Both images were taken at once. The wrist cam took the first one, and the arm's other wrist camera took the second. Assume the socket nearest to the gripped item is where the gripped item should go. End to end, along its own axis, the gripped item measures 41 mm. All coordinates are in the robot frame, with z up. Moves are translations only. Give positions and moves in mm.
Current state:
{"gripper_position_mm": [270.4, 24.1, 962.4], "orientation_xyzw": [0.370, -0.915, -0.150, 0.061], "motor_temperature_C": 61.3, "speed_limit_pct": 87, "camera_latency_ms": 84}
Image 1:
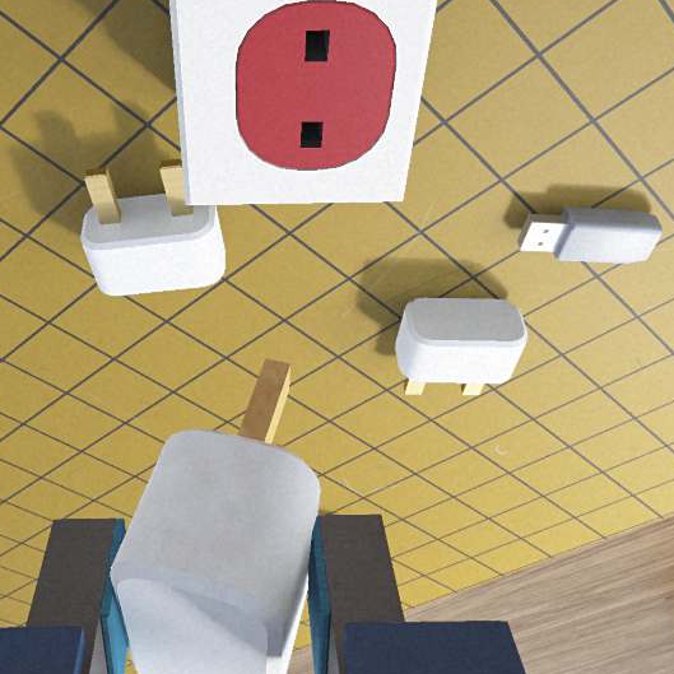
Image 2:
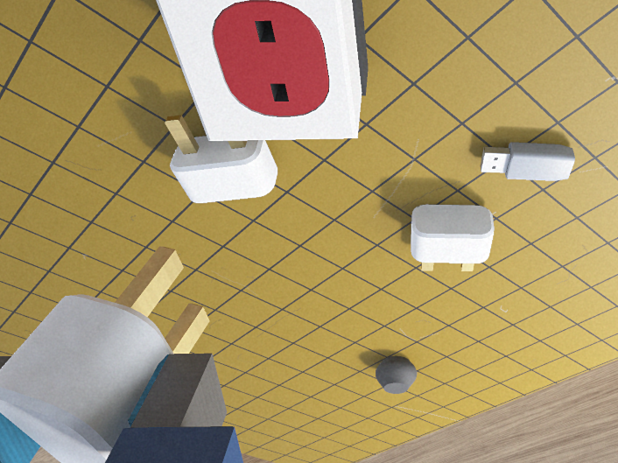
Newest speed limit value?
87%

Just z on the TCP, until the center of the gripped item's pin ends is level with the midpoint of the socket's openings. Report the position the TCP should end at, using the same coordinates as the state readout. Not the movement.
[270.4, 24.1, 887.1]
